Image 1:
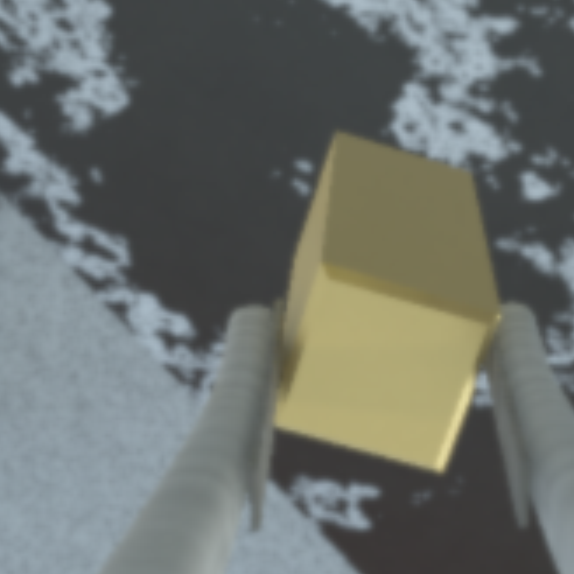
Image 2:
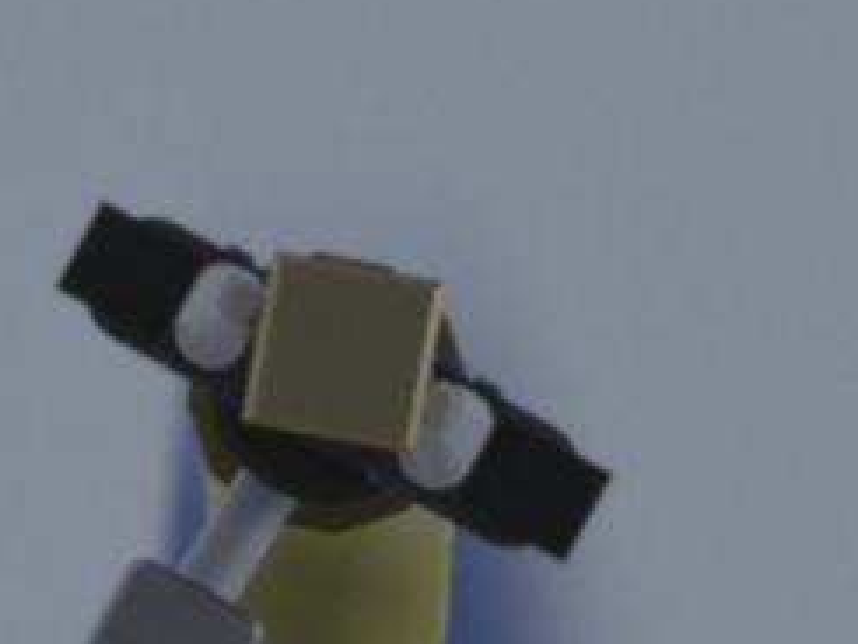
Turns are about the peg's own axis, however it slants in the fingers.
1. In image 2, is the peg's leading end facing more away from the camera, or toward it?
Toward
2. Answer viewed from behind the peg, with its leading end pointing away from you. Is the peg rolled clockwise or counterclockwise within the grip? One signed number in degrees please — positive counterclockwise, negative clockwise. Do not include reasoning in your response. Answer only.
-17.7
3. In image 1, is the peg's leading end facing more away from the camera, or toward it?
Away
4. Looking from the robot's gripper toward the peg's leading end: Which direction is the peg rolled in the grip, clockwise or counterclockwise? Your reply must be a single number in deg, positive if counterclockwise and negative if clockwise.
-17.7
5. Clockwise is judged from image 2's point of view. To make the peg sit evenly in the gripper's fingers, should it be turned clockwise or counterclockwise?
Clockwise
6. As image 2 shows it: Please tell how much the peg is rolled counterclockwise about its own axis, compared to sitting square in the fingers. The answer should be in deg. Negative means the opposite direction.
+17.7
